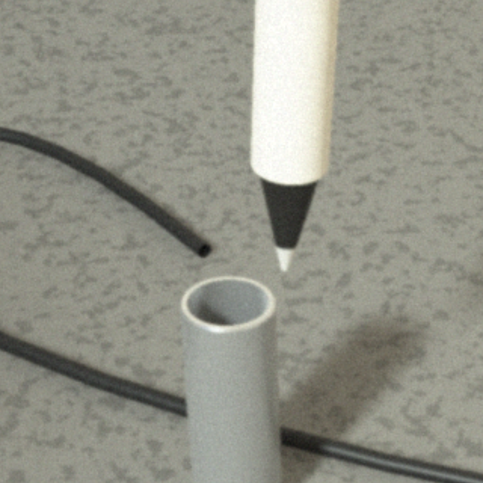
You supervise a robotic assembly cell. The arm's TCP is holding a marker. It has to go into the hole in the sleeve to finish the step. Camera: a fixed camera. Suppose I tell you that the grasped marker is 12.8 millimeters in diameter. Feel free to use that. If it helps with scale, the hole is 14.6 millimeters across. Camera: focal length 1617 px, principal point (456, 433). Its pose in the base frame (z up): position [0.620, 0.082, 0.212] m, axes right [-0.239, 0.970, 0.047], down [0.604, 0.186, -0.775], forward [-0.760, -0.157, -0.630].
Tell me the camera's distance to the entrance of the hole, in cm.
29.1 cm
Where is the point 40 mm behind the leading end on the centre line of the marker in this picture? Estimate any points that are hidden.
(294, 58)
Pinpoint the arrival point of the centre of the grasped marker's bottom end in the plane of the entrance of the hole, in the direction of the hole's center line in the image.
(286, 310)
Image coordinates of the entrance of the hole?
(228, 302)
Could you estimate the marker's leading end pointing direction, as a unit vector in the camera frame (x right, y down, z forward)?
[-0.11, 0.77, 0.63]
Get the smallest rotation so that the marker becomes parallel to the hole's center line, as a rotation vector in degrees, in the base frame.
[3, 1, 0]
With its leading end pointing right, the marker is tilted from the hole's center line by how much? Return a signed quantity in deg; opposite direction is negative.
-3
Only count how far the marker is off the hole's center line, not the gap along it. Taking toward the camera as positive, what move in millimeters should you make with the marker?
-3.0 mm
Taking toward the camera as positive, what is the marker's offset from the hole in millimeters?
3.0 mm
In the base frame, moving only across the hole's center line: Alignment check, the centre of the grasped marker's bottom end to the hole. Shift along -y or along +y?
-y
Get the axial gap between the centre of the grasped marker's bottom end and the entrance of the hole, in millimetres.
8.6 mm
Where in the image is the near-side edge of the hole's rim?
(228, 326)
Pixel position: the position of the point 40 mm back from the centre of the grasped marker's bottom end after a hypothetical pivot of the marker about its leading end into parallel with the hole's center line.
(280, 56)
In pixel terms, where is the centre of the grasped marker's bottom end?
(285, 269)
